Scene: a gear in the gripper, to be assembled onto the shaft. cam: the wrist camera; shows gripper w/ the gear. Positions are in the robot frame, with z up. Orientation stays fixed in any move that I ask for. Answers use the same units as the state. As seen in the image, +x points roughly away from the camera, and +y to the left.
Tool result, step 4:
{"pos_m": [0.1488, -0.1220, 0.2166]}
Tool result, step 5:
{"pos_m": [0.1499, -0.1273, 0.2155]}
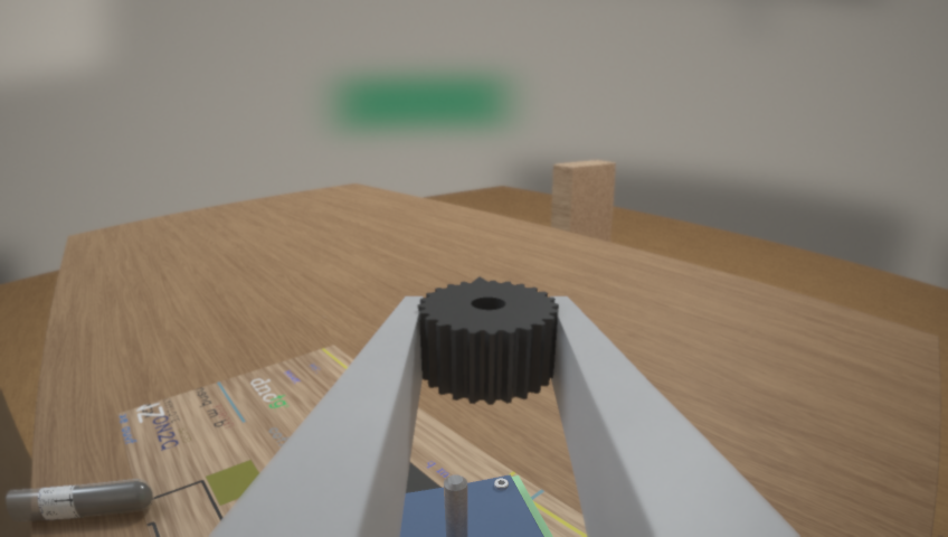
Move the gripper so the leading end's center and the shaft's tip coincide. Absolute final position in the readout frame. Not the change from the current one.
[0.1446, -0.1191, 0.1831]
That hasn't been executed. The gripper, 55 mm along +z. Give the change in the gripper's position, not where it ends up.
[0.0000, 0.0000, 0.0550]
